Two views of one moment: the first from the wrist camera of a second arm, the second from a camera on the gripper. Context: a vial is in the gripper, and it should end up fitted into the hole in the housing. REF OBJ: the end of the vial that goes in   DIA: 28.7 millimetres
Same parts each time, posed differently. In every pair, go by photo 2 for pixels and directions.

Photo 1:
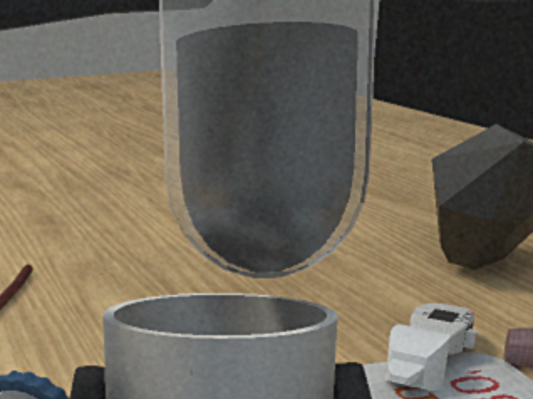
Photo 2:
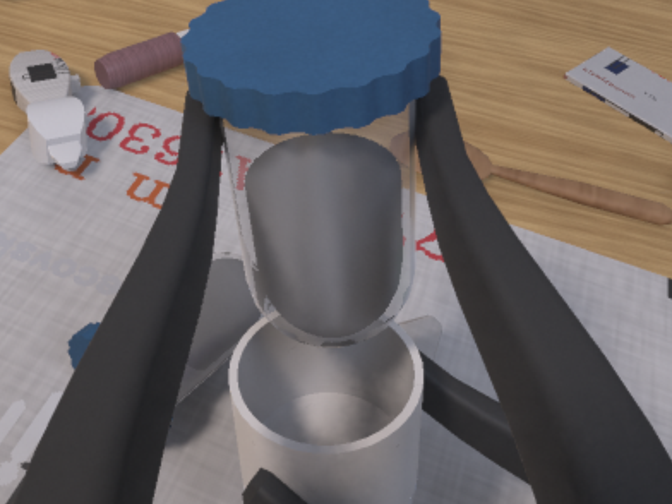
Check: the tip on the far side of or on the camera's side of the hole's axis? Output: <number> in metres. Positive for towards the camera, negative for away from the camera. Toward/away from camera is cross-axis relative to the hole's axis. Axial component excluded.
-0.0069
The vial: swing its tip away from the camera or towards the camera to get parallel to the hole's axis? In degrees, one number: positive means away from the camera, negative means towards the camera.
0
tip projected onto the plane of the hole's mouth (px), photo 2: (335,338)
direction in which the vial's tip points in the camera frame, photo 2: [0.10, 0.82, 0.57]

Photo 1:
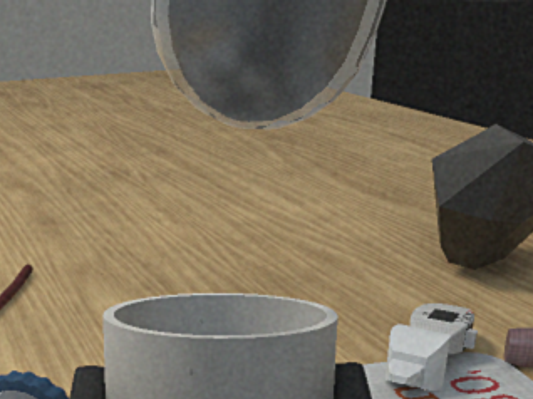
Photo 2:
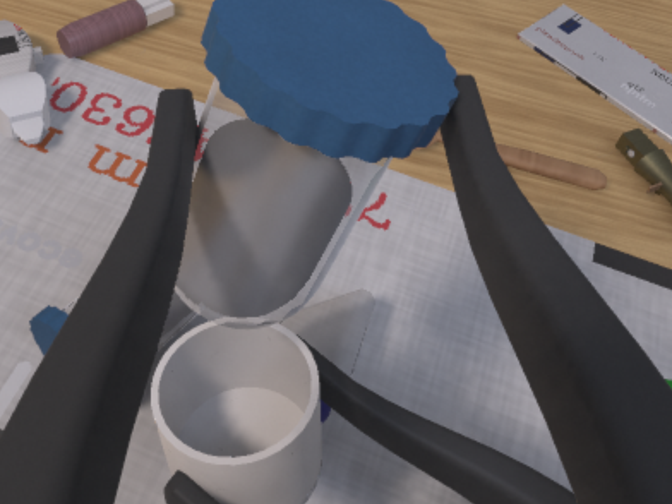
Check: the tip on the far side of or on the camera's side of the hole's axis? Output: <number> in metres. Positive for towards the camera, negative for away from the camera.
-0.0020
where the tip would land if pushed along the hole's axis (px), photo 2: (237,375)
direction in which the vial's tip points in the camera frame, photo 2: [-0.32, 0.72, 0.62]
